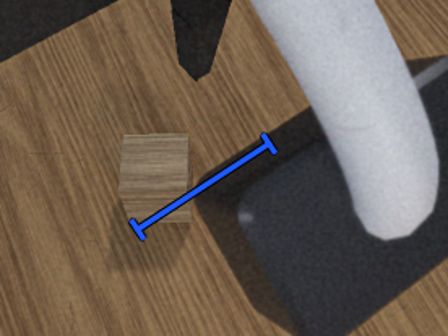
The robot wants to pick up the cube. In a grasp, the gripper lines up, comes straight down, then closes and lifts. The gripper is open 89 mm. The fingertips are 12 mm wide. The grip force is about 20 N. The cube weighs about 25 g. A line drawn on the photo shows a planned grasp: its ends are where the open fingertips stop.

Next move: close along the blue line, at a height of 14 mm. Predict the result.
It slips out as the fingers close.
